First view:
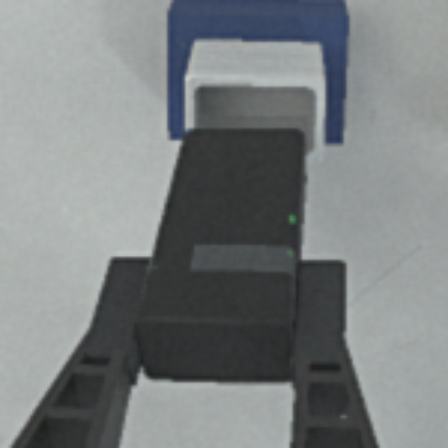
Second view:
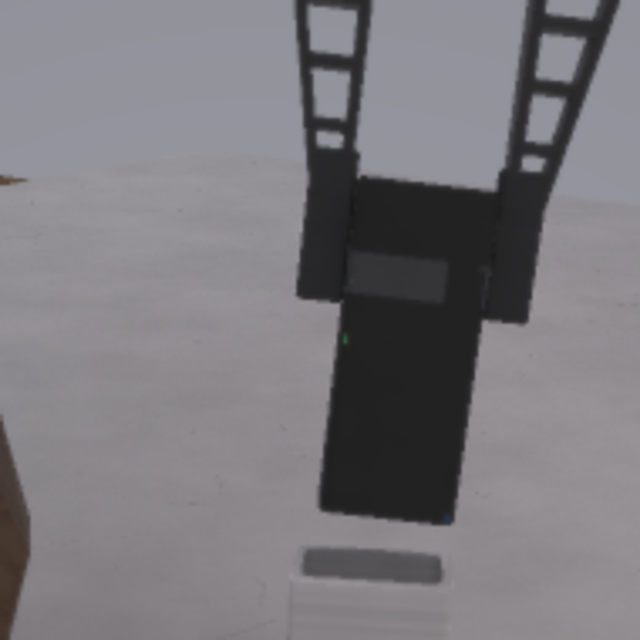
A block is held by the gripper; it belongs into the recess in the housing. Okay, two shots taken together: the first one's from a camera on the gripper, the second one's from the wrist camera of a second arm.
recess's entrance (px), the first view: (254, 120)
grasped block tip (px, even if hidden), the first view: (245, 157)
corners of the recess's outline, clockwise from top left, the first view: (193, 84), (317, 87), (314, 155), (193, 152)
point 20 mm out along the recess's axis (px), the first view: (252, 160)
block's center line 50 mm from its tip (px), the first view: (217, 330)
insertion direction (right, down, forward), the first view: [-0.07, -0.28, 0.96]
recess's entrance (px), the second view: (372, 565)
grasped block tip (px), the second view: (384, 513)
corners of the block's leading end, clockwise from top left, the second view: (319, 500), (444, 515), (450, 526), (321, 511)
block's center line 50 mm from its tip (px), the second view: (423, 217)
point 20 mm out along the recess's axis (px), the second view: (379, 455)
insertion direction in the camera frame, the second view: [-0.04, 0.89, 0.46]
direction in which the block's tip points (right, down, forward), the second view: [-0.11, 0.95, 0.30]
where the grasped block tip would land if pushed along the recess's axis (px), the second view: (381, 557)
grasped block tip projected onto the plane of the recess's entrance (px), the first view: (246, 141)

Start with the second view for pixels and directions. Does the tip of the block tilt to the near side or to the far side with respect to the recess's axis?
near side

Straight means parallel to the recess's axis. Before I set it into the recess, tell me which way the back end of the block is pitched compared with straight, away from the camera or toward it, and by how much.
Away from the camera by 9.8°

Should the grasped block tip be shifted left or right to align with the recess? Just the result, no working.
left

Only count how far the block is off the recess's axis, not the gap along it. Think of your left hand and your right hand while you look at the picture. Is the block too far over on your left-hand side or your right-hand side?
It's too far over on the right-hand side.

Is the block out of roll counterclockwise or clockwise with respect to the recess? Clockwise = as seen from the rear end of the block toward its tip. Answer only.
counterclockwise

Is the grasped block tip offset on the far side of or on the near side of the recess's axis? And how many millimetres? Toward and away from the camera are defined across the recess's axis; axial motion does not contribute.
far side, 5 mm

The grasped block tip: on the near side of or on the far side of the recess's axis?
far side
